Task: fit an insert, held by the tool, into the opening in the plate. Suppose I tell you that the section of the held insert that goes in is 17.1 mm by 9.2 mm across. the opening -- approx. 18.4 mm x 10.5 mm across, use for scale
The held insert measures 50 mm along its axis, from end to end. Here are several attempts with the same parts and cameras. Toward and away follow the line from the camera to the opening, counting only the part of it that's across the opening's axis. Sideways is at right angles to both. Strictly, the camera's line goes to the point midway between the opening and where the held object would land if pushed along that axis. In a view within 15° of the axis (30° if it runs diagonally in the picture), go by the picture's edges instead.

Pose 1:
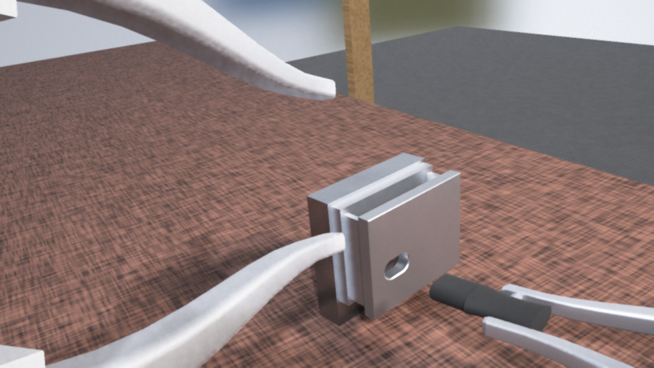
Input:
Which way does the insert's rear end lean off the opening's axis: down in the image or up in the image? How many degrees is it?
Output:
5 degrees up
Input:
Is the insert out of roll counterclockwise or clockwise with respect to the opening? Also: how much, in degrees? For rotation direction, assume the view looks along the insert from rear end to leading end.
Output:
0 degrees
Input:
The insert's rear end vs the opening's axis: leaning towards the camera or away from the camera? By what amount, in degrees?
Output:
1 degree away
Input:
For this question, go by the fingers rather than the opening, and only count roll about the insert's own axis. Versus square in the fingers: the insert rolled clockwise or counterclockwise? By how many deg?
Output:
1 degree clockwise
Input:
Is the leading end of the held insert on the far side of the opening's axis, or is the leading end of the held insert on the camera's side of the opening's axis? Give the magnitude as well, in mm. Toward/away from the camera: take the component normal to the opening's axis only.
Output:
4.3 mm to the camera's side
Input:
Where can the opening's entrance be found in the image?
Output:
(397, 266)

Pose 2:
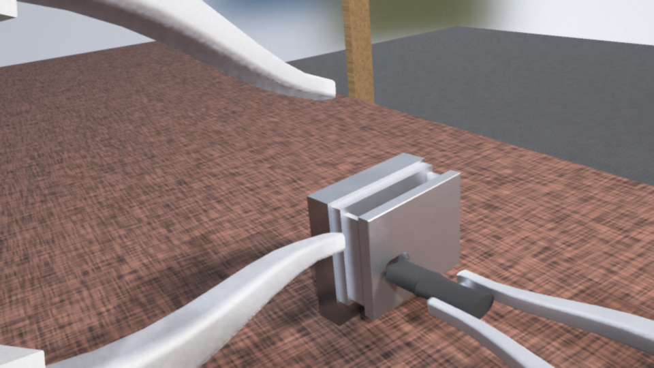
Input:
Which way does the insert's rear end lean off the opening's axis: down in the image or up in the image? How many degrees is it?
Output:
1 degree up
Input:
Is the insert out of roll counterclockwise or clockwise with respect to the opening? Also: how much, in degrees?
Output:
4 degrees clockwise
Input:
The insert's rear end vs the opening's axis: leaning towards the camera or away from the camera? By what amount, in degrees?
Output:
2 degrees away
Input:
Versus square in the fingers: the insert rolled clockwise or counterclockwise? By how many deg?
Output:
11 degrees clockwise
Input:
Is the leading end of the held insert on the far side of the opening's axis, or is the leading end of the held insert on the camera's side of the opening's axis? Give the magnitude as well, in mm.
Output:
2.5 mm to the camera's side
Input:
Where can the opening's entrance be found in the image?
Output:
(397, 266)

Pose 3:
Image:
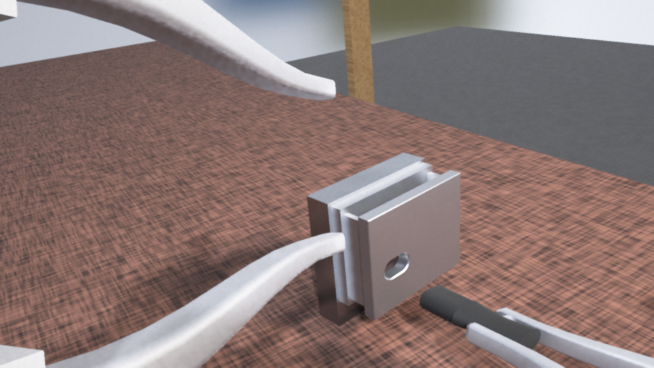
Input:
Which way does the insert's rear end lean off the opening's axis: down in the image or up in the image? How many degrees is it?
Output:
0 degrees
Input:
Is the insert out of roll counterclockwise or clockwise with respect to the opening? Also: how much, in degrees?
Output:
13 degrees clockwise
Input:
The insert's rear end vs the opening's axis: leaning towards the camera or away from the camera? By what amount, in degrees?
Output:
0 degrees
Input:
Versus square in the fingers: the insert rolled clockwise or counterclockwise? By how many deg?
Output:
0 degrees
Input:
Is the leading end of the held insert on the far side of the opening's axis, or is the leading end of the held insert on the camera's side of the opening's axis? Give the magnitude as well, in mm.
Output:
8.4 mm to the camera's side
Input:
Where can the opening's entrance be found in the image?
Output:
(397, 266)

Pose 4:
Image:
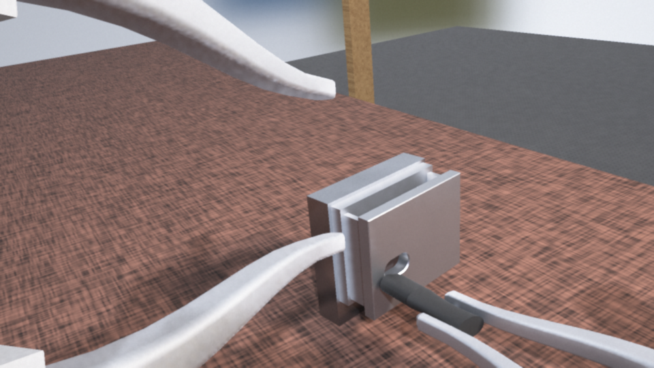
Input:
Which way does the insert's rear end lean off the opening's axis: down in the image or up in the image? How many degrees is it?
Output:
3 degrees down
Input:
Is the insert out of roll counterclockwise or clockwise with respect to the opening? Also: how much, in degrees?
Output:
24 degrees clockwise
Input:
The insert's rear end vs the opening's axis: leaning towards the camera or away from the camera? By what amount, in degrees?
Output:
1 degree towards
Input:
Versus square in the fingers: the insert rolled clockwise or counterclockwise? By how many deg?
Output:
24 degrees clockwise
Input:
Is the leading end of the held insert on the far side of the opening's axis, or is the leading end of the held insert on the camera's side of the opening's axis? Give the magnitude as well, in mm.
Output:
1.9 mm to the camera's side
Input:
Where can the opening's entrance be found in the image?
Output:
(397, 266)

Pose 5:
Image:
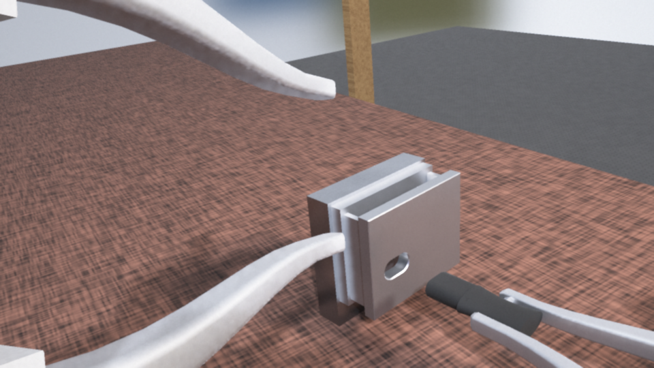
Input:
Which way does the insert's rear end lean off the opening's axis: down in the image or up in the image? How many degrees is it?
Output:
0 degrees
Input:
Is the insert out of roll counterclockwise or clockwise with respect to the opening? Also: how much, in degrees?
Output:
0 degrees
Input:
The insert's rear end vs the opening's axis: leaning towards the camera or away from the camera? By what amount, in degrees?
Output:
0 degrees
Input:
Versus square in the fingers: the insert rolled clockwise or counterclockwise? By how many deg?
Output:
0 degrees
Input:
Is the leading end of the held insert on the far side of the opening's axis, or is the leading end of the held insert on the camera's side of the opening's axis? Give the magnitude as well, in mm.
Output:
0.0 mm
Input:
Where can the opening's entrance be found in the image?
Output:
(397, 266)
